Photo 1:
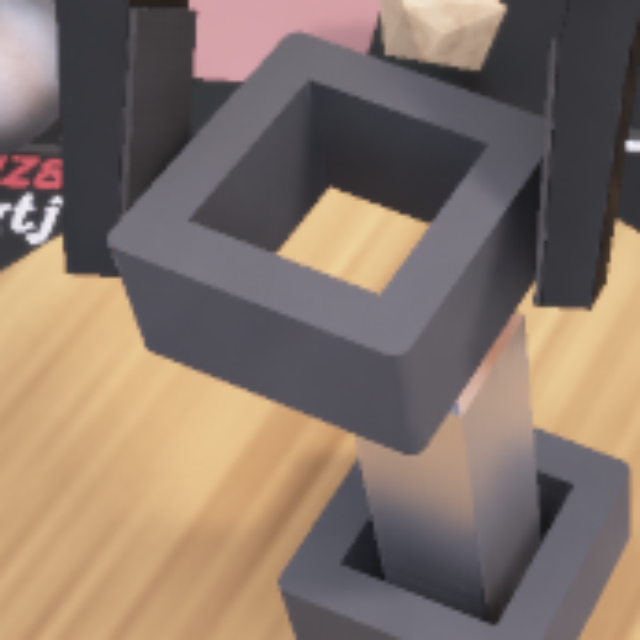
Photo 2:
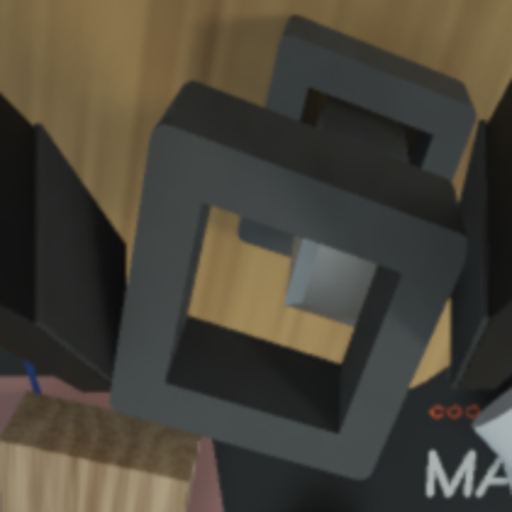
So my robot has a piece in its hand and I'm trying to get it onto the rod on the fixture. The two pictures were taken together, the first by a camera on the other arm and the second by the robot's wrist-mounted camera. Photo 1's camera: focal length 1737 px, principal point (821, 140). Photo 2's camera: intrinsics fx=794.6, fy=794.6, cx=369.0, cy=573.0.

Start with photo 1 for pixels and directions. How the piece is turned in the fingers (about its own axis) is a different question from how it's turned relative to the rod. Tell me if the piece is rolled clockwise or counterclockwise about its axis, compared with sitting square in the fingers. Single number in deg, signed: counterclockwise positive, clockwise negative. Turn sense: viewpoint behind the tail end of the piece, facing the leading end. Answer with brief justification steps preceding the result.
Across its leading end, its midline runs from (230, 236) to (498, 339)
Square in the fingers, that would run from (208, 276) to (515, 297)
So it's rolled about 20° clockwise
So: -20

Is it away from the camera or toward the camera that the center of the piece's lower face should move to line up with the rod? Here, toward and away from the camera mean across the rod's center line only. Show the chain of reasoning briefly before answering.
Photo 1: leading end at (362, 287), rod at (432, 331)
Photo 2: leading end at (287, 266), rod at (350, 279)
Let g be the gap along the axis, d the offset away from photo 1's camera, and s the offset to the right in photo 1
s ≈ -6.2 mm
In photo 1 it looks 5.5 mm out along the axis: 0.59 g + 0.8 d + 0.02 s = 5.5
In photo 2 it looks -1.3 mm out along the axis: 0.39 g - 0.87 d - 0.31 s = -1.3
Solving: g = 2.8 mm, d = 5.0 mm
So: Toward

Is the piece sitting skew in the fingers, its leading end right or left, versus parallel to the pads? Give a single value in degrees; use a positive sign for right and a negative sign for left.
0
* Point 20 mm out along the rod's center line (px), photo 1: (415, 205)
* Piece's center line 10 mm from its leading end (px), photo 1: (350, 225)
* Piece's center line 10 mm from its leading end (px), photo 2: (282, 303)
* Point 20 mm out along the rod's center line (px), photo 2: (349, 357)
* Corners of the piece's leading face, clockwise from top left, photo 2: (182, 74), (459, 182), (366, 409), (137, 339)
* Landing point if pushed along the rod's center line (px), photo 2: (289, 257)
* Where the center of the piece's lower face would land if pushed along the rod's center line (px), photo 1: (365, 303)

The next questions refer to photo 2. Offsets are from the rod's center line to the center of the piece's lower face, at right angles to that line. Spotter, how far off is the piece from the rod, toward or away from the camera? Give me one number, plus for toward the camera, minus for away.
+1.9 mm

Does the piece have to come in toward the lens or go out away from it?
out
